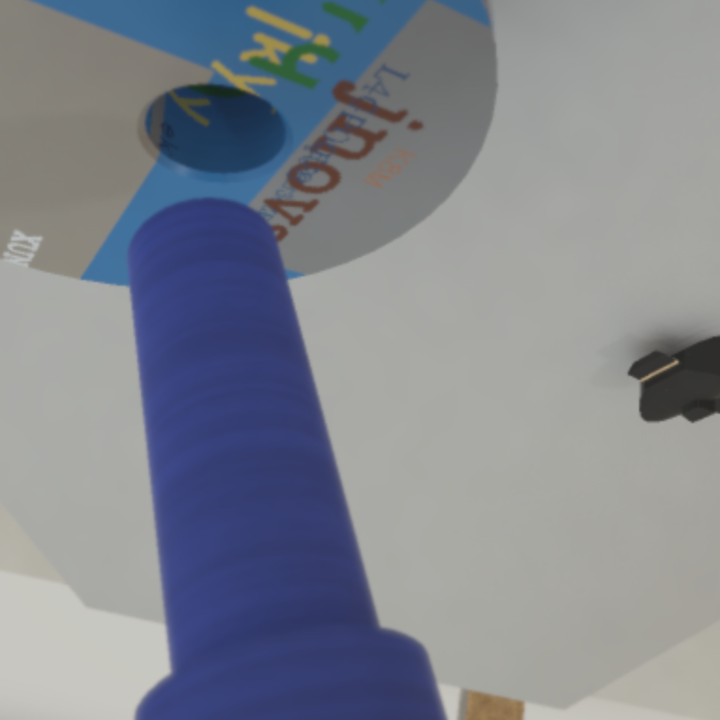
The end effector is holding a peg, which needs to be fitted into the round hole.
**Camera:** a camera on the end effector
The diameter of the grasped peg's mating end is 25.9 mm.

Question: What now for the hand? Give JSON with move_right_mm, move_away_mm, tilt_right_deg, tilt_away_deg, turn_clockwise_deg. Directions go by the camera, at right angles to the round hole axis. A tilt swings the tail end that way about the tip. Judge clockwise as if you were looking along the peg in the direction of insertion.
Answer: {"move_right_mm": 0.6, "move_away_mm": 6.4, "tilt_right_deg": -10, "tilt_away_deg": 18, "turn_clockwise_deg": 0}
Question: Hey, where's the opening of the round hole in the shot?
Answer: (215, 137)
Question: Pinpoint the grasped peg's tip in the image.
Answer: (203, 257)
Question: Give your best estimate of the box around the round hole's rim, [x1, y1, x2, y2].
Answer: [144, 89, 285, 178]
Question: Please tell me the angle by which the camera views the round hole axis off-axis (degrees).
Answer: 52
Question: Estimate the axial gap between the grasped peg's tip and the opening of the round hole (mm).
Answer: 30.2
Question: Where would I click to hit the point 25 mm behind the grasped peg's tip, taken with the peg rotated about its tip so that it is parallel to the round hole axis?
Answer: (193, 392)
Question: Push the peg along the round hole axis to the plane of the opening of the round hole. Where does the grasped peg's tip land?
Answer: (214, 115)
